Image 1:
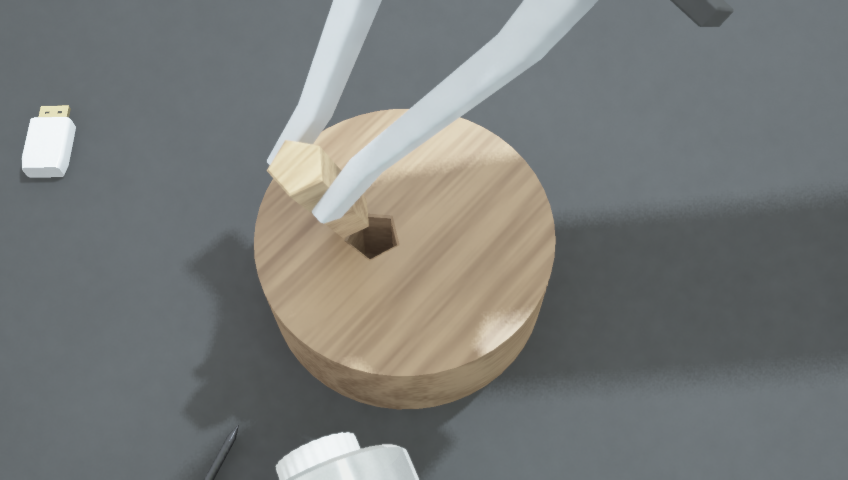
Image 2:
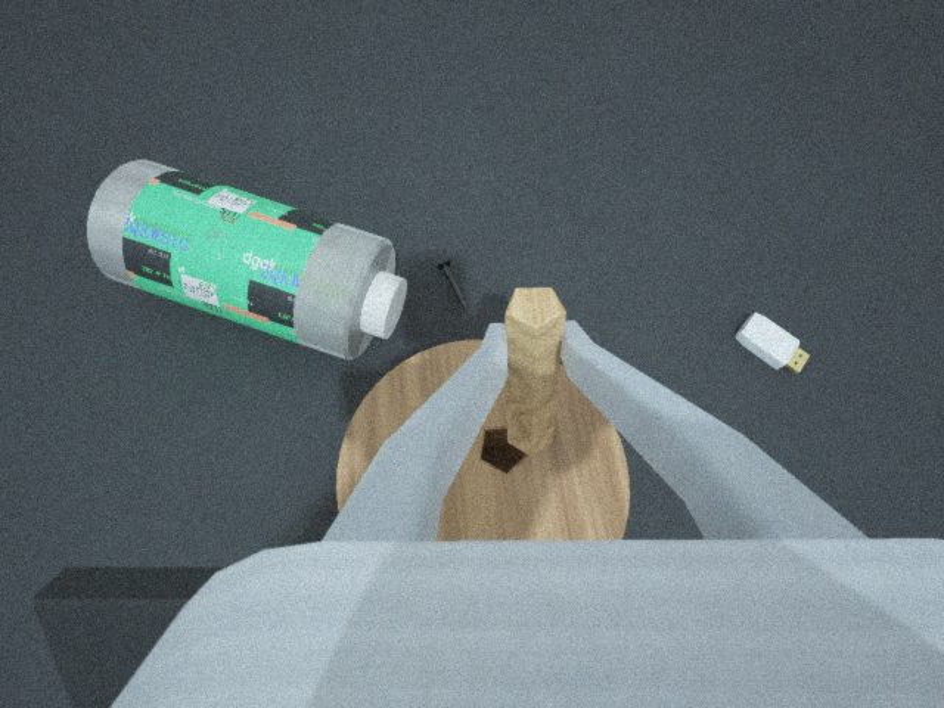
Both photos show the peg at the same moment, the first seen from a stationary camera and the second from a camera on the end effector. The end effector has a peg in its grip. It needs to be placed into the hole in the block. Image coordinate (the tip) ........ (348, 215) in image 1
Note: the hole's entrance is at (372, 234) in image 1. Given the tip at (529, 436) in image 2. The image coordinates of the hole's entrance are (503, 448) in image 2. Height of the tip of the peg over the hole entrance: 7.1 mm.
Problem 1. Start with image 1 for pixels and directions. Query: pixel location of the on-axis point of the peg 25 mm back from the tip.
(334, 202)

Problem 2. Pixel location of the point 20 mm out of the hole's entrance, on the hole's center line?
(369, 211)

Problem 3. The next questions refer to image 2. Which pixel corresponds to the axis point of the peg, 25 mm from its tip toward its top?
(530, 402)

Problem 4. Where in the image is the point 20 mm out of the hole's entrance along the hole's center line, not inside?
(510, 436)

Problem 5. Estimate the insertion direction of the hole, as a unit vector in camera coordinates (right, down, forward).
[-0.08, 0.39, 0.92]

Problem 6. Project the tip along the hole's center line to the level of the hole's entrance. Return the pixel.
(526, 440)

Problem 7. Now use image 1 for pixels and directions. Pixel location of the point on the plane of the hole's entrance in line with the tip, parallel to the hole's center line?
(350, 223)

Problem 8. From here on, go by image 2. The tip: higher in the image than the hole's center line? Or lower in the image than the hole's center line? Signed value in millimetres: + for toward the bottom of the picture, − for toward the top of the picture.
-3.5

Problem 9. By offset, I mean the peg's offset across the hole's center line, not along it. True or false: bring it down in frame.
True

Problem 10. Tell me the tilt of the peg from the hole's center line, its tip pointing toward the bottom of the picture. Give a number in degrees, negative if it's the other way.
16.8

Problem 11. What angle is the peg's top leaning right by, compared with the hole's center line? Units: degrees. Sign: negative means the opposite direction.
-8.1

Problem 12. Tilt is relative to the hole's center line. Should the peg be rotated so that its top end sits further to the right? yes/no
yes

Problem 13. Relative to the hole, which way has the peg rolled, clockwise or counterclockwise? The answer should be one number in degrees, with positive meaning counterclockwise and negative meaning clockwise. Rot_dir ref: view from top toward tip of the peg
-8.4

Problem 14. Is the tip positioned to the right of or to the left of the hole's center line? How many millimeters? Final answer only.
Right, 10.3 mm

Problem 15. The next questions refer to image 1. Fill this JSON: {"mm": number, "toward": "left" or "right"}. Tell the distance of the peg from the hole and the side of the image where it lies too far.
{"mm": 8.5, "toward": "left"}

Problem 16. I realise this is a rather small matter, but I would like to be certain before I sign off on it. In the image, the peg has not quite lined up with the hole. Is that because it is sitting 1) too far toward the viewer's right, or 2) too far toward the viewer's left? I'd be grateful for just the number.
2
